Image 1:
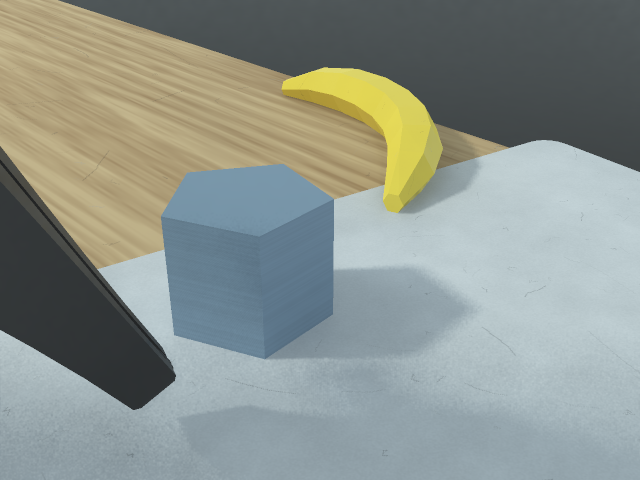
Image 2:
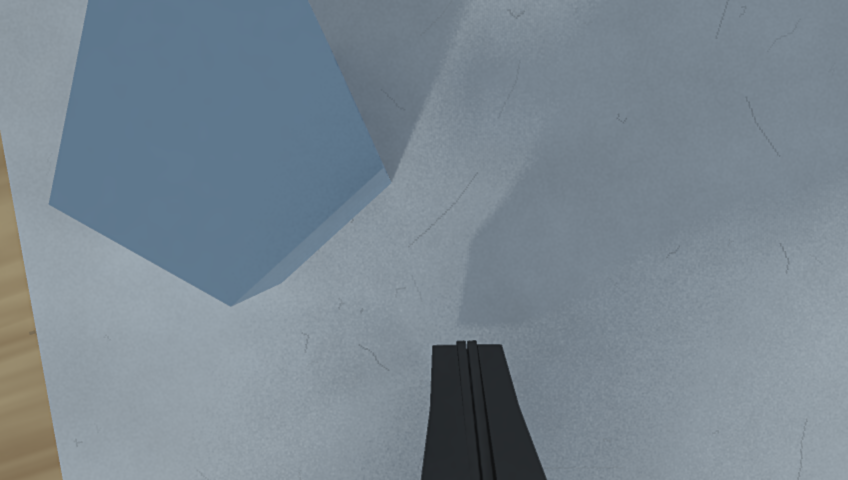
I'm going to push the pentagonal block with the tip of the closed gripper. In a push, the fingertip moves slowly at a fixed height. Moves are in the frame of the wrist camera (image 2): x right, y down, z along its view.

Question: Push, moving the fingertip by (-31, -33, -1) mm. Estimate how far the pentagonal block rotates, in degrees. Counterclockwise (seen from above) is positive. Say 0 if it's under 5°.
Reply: 0
